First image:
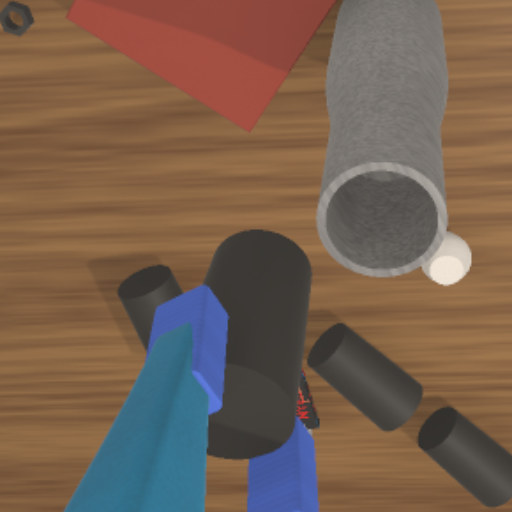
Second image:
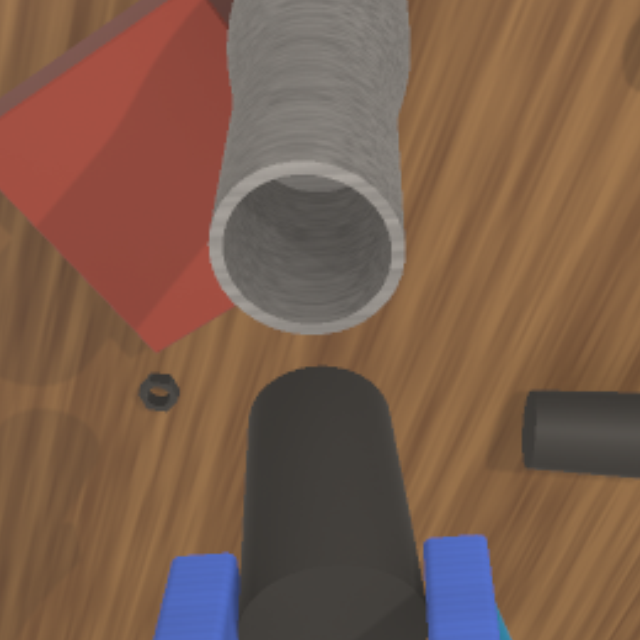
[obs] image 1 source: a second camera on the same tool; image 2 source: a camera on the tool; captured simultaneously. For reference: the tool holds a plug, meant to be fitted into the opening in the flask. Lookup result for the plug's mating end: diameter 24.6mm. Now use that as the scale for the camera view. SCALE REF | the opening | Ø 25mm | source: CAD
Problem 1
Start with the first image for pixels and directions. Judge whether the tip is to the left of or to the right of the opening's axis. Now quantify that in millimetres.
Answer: left, 25.0 mm
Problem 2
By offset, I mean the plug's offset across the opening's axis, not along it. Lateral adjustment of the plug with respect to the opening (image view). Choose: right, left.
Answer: Right
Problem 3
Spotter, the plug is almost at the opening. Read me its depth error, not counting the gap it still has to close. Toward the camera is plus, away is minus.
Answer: -15.5 mm
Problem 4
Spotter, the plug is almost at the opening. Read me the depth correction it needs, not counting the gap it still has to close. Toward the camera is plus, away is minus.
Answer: +15.5 mm
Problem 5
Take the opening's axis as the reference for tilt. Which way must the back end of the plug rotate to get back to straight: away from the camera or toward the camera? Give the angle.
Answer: Toward the camera, 5°
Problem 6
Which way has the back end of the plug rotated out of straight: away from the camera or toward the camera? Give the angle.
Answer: Away from the camera, 5°
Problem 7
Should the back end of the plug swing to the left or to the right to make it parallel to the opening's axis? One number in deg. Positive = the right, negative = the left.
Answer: 1
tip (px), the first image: [262, 271]
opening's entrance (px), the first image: [381, 221]
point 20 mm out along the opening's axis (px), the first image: [379, 270]
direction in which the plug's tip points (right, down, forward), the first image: [0.07, -0.64, 0.77]
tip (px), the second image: [320, 422]
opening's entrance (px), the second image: [307, 252]
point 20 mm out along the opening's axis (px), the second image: [303, 323]
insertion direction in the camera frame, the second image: [-0.09, -0.63, 0.77]
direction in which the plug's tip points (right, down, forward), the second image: [-0.15, -0.67, 0.73]
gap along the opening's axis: 2.9 mm
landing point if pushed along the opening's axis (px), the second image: [320, 411]
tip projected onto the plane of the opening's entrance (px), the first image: [263, 264]
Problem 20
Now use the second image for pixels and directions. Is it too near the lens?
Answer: No
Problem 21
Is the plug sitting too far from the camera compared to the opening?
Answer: Yes
